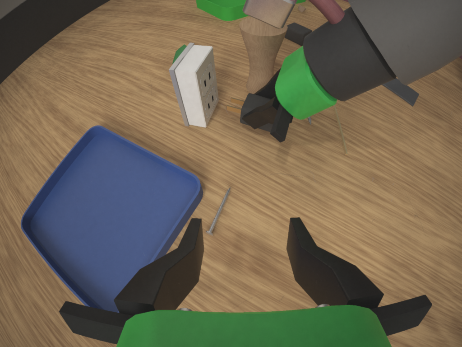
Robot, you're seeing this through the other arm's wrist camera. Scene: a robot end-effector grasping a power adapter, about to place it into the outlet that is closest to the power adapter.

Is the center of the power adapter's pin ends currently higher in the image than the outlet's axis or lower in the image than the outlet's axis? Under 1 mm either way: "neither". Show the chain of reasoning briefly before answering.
Tip at (228, 103), outlet at (210, 102)
Gap along the axis ≈ 21.2 mm
Pushed straight in, it lands at (210, 100)
Its miss has a component of 1.7 px toward the top of the picture
Scale that way ≈ 0.89 px/mm
Offset = 1.7 / 0.89 = 1.9 mm
Answer: Higher

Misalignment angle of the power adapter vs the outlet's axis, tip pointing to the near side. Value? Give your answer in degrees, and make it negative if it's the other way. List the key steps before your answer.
If it were straight, the power adapter would be seen about 76° from end-on
It's seen about 78° from end-on
Its tail end leans 78 - 76 = 2° to the far side, so its tip points to the near side
Answer: 2
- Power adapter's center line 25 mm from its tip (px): (250, 109)
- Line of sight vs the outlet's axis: 72°
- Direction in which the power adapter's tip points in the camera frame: [-0.94, -0.31, 0.12]
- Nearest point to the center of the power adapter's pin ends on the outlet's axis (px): (228, 105)
